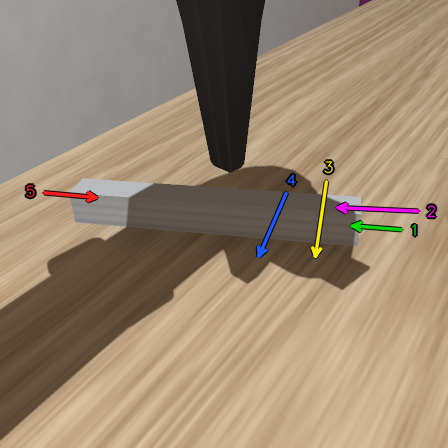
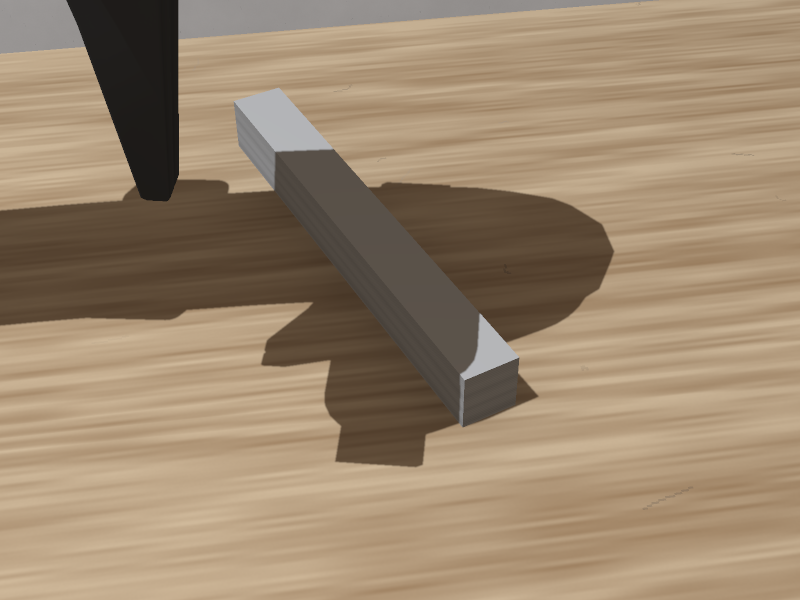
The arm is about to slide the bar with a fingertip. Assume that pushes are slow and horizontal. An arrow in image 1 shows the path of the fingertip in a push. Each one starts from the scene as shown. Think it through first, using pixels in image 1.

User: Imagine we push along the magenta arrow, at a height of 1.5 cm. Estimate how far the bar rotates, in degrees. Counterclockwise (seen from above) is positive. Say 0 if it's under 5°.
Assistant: Center of mass: (211, 210)
Path: (417, 211) to (338, 207)
The line of the push goes through the center of mass.
That leaves almost no lever to turn it.
Answer: 0

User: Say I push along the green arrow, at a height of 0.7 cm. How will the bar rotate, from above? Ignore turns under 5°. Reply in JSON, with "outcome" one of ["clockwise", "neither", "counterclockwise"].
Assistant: Center of mass: (211, 210)
Path: (401, 229) to (352, 225)
The line of the push goes through the center of mass.
That leaves almost no lever to turn it.
Answer: {"outcome": "neither"}
